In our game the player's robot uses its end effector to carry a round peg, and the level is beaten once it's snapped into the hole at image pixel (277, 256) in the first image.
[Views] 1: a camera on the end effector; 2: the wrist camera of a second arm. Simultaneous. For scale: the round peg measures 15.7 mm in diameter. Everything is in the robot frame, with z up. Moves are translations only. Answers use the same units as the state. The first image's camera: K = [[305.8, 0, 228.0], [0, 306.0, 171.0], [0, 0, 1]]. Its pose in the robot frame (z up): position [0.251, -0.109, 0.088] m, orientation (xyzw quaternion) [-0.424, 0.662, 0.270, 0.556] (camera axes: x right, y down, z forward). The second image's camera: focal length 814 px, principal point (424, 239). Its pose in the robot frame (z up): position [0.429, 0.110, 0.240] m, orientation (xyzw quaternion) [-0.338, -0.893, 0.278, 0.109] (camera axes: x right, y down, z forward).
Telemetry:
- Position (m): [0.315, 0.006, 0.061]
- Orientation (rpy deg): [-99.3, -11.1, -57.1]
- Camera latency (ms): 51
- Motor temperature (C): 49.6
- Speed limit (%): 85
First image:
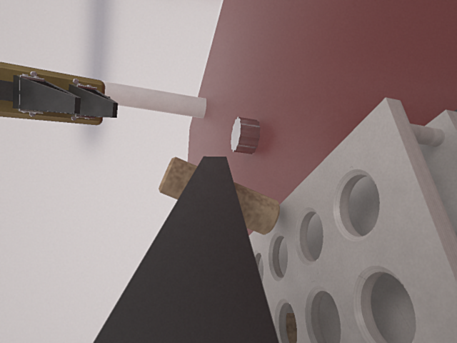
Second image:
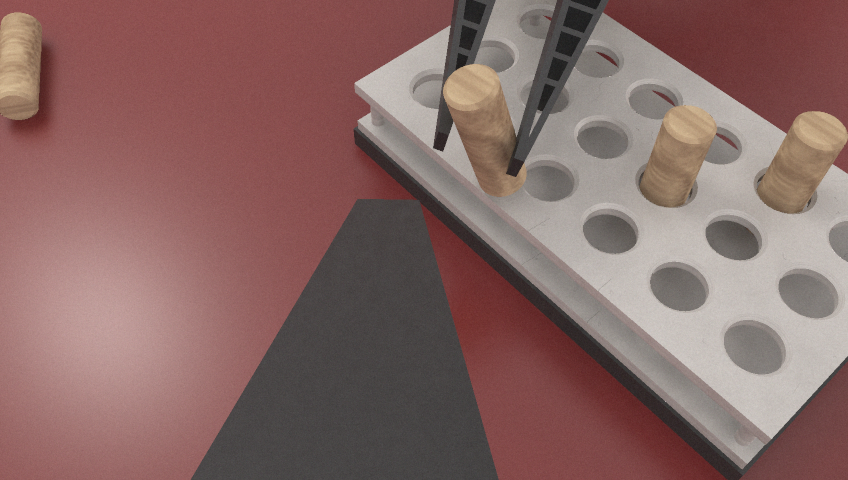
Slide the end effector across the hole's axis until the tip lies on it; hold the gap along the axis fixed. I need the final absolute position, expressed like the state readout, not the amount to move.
[0.301, 0.014, 0.061]
